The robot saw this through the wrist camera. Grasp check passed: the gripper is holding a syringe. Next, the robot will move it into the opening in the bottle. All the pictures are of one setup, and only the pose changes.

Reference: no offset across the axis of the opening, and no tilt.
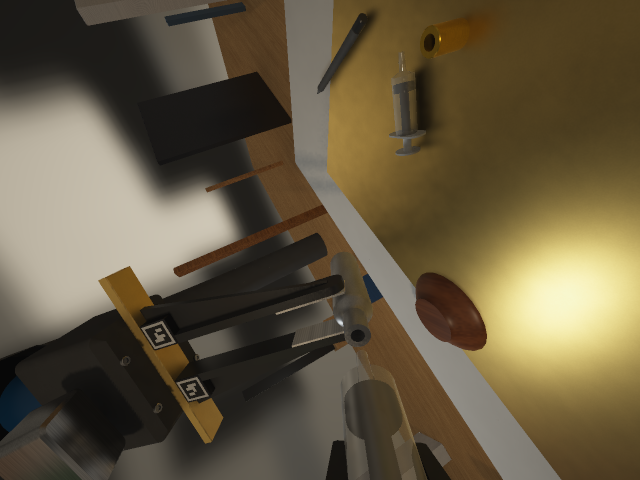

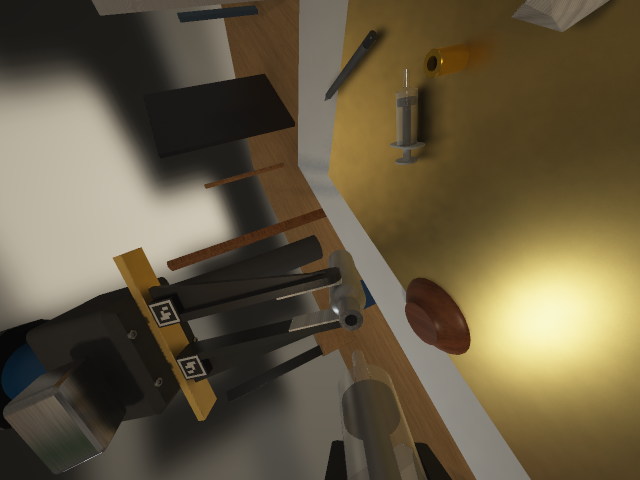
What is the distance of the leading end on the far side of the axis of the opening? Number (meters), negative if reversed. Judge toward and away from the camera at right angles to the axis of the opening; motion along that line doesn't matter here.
0.000
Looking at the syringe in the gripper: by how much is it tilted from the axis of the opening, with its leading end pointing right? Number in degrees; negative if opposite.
-2
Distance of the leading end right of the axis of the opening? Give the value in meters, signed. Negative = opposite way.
0.000

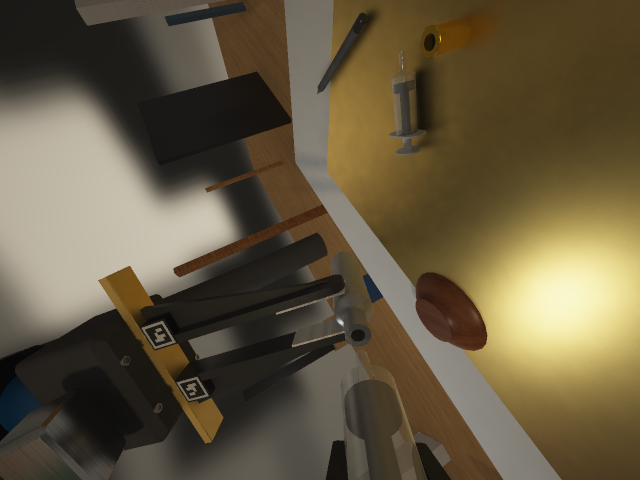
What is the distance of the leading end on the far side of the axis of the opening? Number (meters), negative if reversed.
0.000
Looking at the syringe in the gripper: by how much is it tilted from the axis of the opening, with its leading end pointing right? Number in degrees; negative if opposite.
0
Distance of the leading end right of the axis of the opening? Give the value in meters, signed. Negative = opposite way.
0.000
